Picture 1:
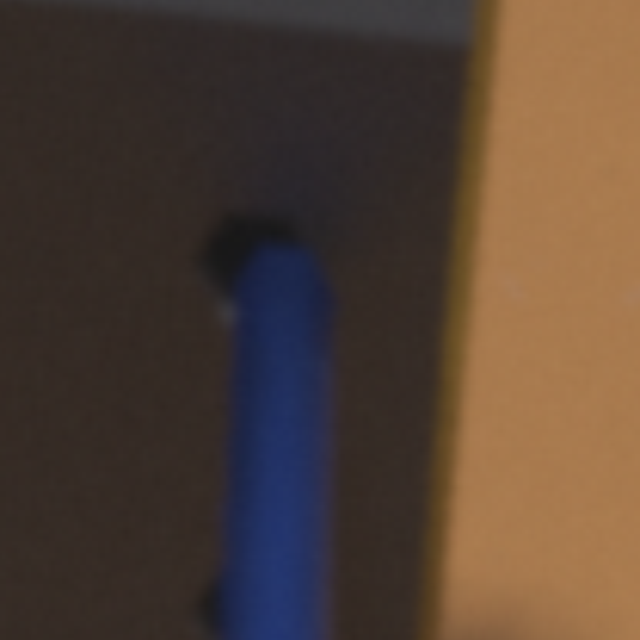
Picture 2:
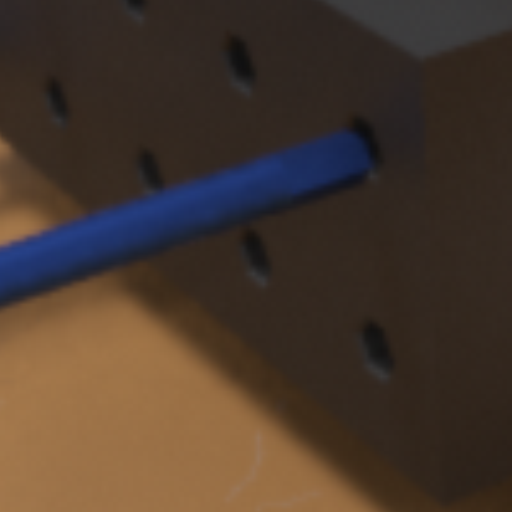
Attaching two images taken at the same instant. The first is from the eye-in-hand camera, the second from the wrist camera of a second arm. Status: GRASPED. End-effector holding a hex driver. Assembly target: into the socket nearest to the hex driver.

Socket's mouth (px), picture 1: [255, 268]
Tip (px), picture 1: [285, 287]
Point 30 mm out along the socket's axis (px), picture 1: [219, 598]
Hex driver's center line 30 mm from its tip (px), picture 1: [275, 602]
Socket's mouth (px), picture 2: [362, 145]
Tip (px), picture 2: [357, 156]
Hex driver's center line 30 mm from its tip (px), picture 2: [103, 242]
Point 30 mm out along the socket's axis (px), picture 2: [105, 236]
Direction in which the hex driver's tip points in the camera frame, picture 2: [0.83, -0.26, 0.49]
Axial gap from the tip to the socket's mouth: 1.8 mm
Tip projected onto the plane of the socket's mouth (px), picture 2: [372, 151]
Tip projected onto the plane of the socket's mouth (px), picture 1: [287, 269]

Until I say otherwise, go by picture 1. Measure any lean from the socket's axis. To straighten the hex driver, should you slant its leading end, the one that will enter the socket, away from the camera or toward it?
toward

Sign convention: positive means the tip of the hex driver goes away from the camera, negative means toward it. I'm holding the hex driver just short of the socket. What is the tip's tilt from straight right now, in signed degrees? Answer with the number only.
2

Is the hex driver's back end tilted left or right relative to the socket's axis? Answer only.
Right

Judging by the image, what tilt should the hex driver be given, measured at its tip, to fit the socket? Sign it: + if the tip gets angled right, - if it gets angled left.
2°

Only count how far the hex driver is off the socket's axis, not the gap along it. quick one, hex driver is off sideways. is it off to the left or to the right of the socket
to the right

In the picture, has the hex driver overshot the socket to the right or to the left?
It has overshot to the right.

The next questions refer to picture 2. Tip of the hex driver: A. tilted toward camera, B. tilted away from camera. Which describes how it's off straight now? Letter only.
B

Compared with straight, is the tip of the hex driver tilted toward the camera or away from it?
The tip is tilted 3° away from the camera.
